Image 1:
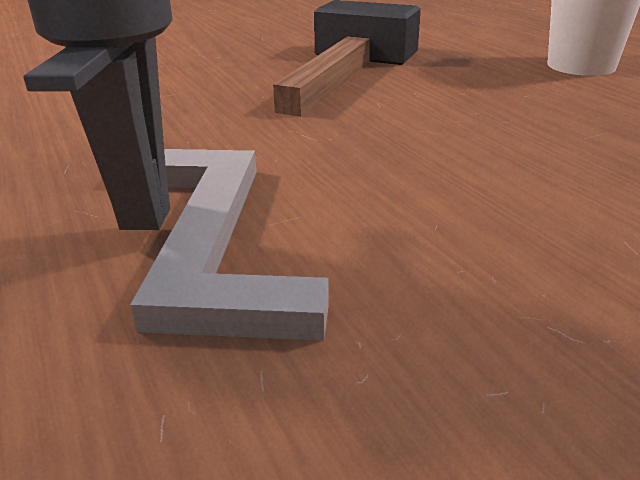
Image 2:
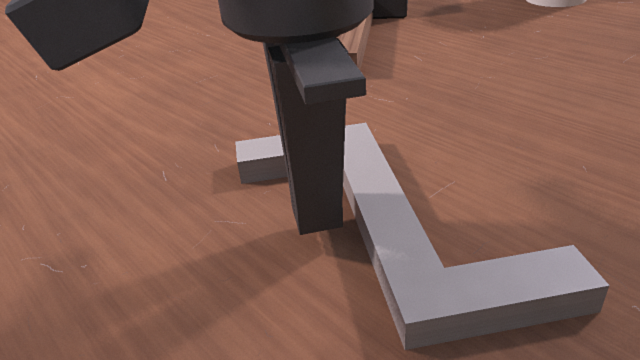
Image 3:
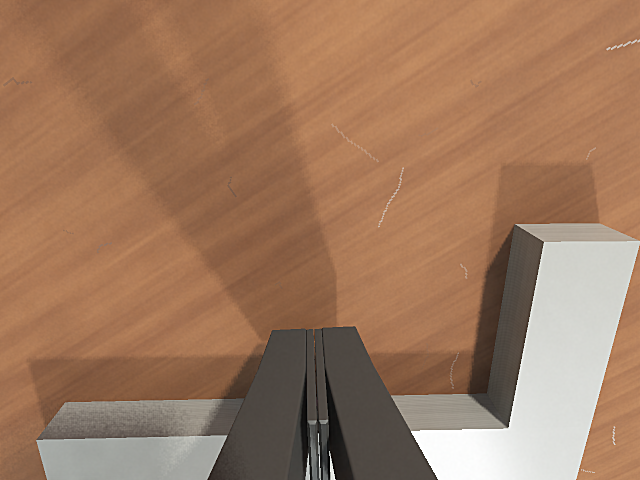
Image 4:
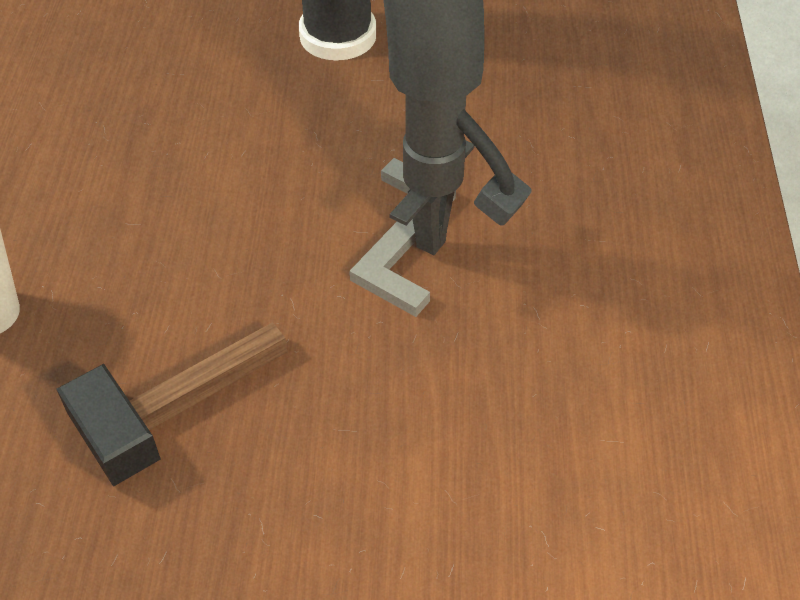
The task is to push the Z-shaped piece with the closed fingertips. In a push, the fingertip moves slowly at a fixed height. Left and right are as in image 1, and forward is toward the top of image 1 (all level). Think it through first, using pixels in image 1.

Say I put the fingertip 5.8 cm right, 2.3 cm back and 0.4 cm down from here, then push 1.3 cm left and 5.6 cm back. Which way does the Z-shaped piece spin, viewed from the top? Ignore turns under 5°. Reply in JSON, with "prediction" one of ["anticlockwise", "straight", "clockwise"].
Center of mass: (206, 224)
Path: (255, 249) to (211, 326)
Looking along the push, its line passes 3.1 cm left of the center of mass.
Pushing on the left turns it clockwise.
Answer: {"prediction": "clockwise"}
